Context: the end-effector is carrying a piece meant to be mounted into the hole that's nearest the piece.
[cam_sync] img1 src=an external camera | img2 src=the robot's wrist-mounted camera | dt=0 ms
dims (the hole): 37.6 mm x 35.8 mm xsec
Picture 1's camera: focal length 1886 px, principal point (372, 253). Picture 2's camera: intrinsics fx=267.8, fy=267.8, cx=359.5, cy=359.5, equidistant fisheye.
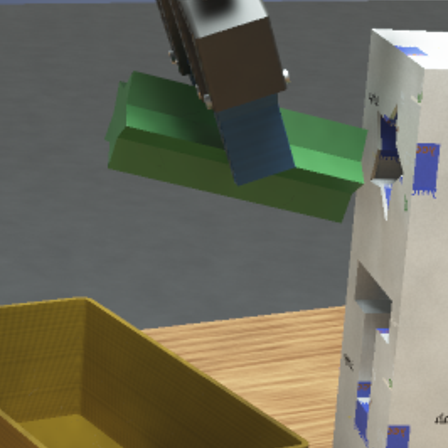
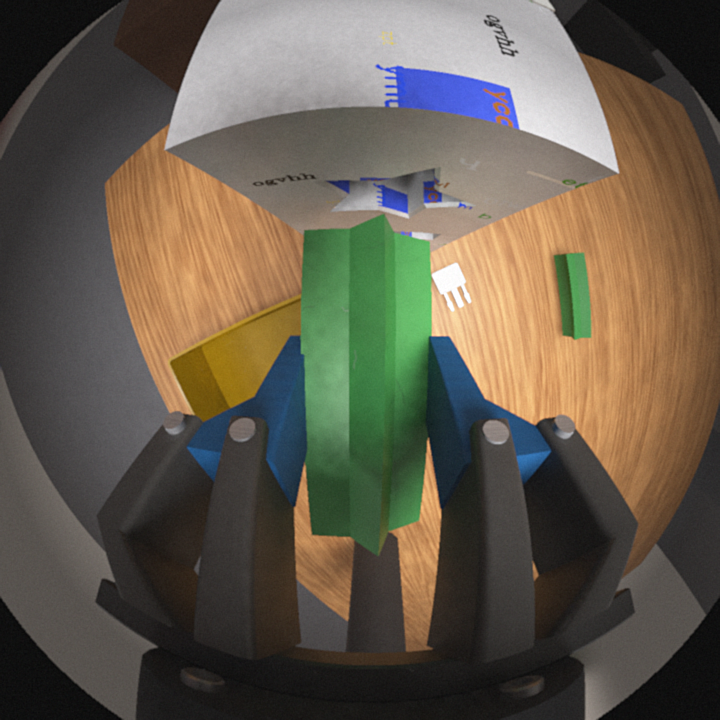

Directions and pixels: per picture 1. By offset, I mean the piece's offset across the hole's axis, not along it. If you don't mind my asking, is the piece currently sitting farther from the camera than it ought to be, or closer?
farther

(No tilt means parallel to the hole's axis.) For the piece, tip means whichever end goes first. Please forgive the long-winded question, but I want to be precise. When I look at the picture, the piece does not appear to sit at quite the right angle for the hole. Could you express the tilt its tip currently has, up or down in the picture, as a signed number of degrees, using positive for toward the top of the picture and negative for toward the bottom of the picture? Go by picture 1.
-12°

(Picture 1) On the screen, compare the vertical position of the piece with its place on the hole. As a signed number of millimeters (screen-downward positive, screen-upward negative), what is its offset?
+6 mm

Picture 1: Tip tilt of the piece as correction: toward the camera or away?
As correction, the tip should be tilted 3° toward the camera.

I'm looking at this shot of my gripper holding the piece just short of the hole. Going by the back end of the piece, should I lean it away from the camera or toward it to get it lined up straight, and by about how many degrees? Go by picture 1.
Away from the camera, 3°
